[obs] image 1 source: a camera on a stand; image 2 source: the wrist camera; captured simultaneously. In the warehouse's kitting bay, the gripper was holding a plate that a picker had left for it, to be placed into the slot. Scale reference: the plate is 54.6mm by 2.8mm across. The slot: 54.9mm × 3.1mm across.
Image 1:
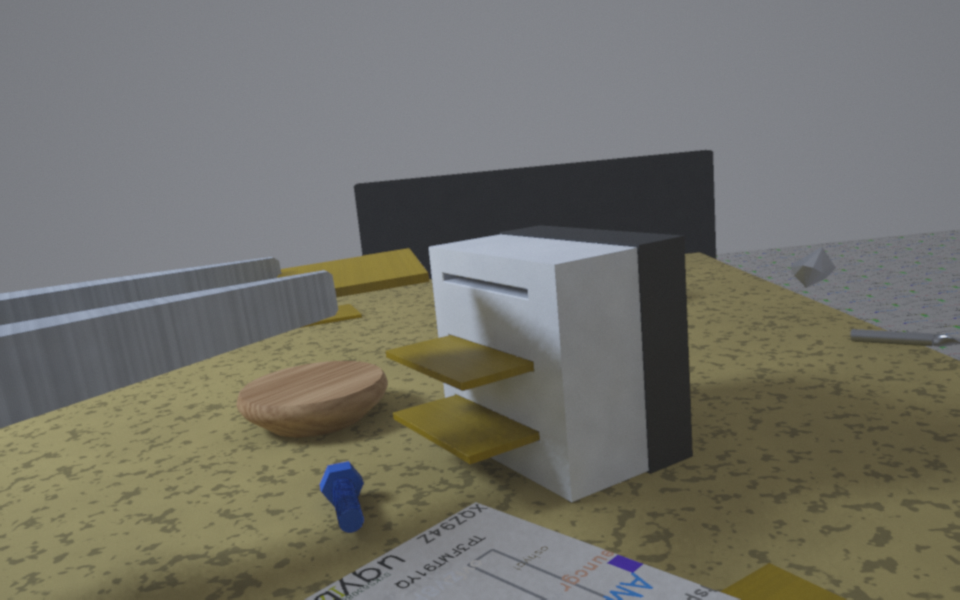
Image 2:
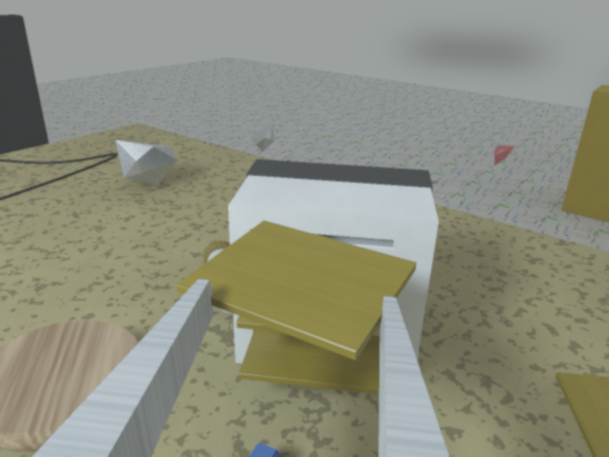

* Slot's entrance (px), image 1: (481, 284)
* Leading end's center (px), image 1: (418, 263)
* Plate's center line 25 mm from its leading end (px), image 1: (339, 276)
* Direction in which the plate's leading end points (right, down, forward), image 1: [0.97, -0.17, 0.16]
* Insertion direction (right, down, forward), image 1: [0.84, -0.19, 0.50]
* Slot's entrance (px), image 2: (321, 238)
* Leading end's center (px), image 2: (335, 243)
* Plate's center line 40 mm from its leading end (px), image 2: (268, 309)
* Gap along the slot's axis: 26.6 mm
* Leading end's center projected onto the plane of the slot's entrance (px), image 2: (340, 209)
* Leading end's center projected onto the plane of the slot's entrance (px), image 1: (488, 250)
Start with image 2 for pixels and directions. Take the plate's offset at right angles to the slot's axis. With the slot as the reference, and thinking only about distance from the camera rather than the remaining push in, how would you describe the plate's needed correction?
Further from the camera
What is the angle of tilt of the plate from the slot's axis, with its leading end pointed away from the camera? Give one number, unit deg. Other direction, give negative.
-6
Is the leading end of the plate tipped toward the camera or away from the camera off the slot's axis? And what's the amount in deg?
Toward, 6°
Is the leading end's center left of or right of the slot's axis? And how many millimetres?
Right, 5.1 mm
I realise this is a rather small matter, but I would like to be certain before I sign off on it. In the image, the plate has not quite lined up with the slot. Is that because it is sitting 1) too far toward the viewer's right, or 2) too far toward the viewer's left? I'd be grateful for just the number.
1
